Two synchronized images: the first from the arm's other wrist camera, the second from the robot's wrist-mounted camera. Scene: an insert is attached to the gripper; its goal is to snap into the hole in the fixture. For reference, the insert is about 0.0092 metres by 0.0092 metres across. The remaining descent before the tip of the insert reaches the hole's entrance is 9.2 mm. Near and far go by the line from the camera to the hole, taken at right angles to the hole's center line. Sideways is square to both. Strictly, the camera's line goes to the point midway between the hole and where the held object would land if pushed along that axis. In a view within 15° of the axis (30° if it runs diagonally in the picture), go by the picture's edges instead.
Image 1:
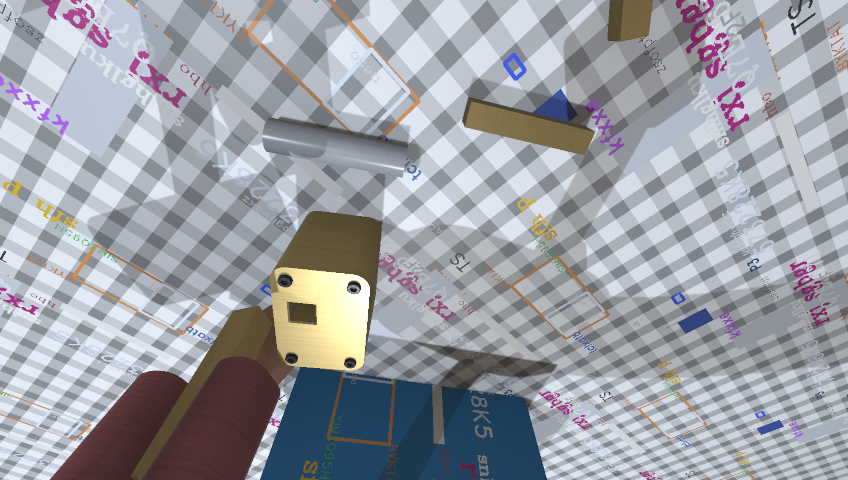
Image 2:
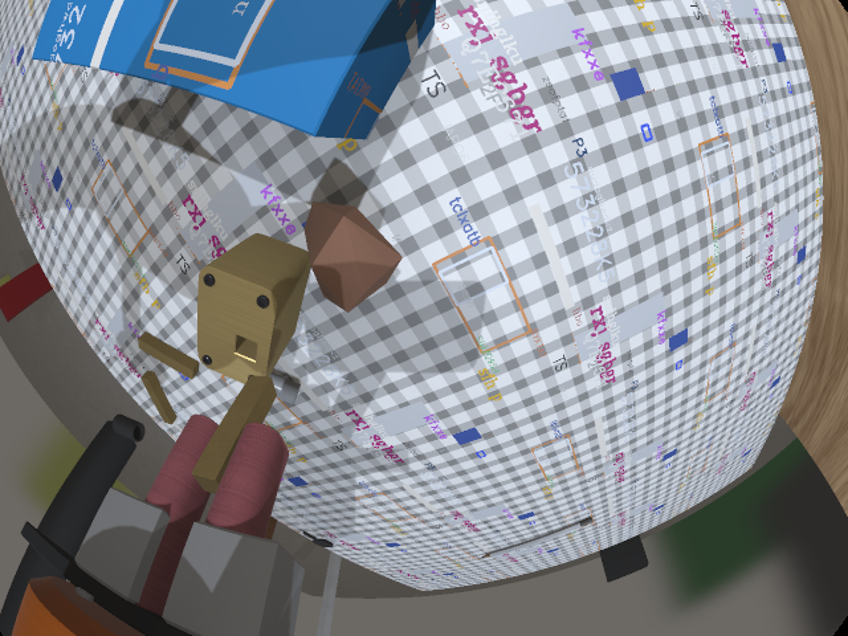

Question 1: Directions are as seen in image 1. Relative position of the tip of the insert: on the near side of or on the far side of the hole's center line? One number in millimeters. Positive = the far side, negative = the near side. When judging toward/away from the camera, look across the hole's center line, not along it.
-1
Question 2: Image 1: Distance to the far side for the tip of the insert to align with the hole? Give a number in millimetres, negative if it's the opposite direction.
1
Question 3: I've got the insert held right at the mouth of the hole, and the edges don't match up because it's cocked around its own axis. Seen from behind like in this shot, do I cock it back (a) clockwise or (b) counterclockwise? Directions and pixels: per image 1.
a
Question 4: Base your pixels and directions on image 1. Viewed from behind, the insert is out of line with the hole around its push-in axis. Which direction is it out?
Counterclockwise
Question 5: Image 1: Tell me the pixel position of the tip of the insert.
(253,316)
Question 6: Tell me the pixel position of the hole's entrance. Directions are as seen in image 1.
(302,313)
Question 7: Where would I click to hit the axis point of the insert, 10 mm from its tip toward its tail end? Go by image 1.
(240,341)
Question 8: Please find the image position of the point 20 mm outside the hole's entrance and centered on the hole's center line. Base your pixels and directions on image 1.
(283,358)
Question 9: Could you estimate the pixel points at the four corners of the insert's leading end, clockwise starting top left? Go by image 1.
(233,310), (259,304), (272,323), (248,328)
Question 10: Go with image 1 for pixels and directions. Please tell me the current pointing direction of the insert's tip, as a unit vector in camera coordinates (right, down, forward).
[-0.03, -0.55, 0.83]
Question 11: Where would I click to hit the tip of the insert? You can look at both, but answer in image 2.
(264,385)
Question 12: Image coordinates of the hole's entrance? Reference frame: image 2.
(245,348)
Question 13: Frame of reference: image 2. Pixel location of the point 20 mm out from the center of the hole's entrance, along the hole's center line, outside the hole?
(222,380)
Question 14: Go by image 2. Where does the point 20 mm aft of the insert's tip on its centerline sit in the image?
(243,420)
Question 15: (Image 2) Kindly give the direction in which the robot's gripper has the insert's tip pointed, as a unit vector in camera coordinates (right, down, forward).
[0.02, -0.46, 0.89]
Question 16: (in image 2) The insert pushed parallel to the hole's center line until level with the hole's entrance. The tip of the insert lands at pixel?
(272,370)
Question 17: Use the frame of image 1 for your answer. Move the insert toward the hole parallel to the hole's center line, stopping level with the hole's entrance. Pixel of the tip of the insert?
(264,298)
